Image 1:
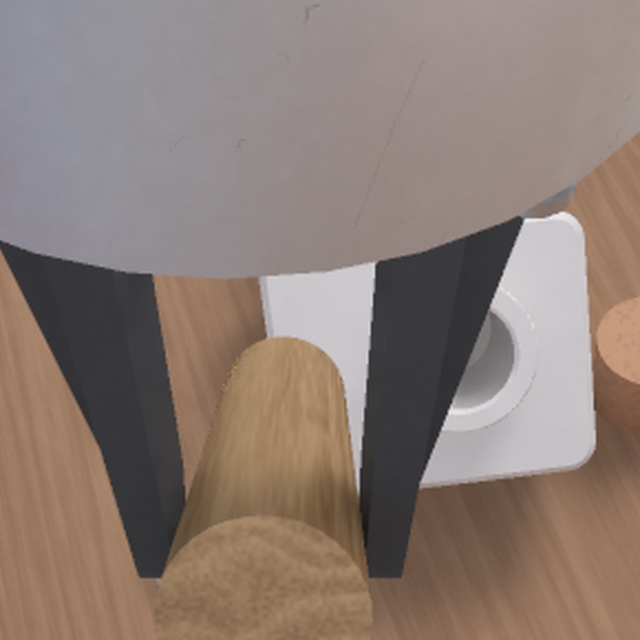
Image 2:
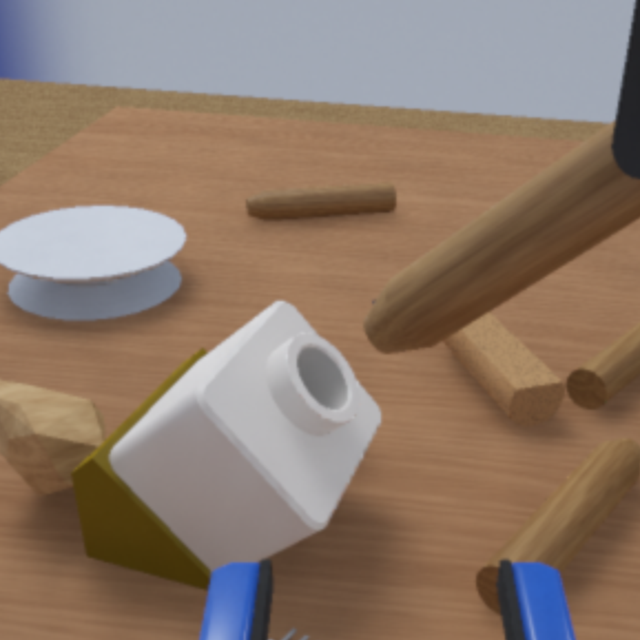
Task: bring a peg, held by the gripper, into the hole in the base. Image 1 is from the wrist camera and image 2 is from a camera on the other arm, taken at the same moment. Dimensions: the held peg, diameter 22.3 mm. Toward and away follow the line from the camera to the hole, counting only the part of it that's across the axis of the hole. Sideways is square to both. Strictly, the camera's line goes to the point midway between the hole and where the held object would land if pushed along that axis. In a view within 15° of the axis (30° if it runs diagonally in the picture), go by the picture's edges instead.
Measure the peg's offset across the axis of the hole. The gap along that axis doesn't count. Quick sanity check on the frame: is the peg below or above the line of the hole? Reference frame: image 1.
Above

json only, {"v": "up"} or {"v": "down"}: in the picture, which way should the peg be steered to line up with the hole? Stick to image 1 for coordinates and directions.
{"v": "down"}

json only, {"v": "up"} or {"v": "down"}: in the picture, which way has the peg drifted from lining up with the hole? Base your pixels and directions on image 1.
{"v": "up"}

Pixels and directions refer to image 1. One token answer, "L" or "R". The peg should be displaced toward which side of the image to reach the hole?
R

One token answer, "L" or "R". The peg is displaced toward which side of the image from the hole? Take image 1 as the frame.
L

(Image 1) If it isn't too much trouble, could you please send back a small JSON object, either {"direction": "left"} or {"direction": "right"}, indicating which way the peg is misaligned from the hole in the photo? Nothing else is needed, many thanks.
{"direction": "left"}
